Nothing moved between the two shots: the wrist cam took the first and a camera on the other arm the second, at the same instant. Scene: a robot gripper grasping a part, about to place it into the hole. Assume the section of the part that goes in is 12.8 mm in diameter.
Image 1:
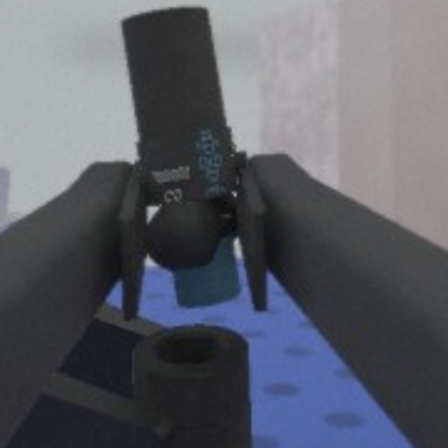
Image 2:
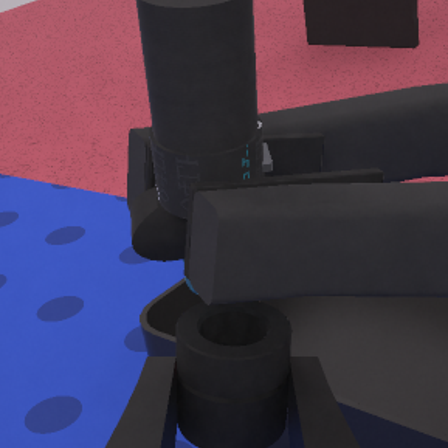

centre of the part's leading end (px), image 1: (209, 298)
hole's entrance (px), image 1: (190, 347)
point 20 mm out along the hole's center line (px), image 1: (186, 245)
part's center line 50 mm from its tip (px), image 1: (169, 46)
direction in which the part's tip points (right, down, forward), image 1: [0.16, 0.98, -0.07]
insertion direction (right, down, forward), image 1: [0.03, 1.00, 0.06]
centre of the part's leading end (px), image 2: (218, 278)
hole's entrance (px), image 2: (233, 325)
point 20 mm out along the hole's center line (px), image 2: (235, 232)
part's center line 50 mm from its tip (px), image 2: (196, 25)
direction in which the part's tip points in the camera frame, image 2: [0.06, 0.78, 0.62]
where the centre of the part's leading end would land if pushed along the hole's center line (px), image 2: (218, 317)
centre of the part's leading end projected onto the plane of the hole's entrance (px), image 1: (211, 342)
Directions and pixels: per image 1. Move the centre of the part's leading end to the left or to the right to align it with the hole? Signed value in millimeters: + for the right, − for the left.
-4.0
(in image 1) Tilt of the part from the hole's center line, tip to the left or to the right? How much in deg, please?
right, 7 degrees
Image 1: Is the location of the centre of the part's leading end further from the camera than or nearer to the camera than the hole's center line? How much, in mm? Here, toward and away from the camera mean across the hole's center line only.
further, 1.5 mm
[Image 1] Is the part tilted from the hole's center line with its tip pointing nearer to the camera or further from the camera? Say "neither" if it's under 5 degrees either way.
nearer
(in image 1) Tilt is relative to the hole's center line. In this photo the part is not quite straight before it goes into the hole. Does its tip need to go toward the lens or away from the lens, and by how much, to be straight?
Away from the lens, 8°
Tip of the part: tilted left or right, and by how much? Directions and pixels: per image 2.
Right by 4°
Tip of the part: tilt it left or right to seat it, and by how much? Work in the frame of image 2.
Left by 4°
